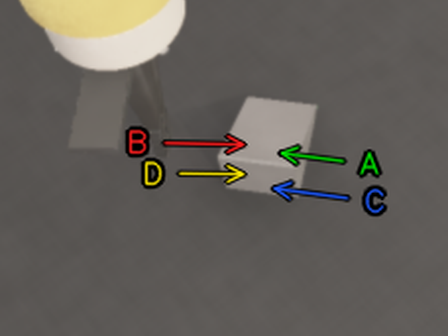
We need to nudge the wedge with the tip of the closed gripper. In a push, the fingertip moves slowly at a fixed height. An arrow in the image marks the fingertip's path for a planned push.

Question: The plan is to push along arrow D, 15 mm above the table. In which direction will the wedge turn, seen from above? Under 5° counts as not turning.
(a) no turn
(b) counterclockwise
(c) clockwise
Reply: b
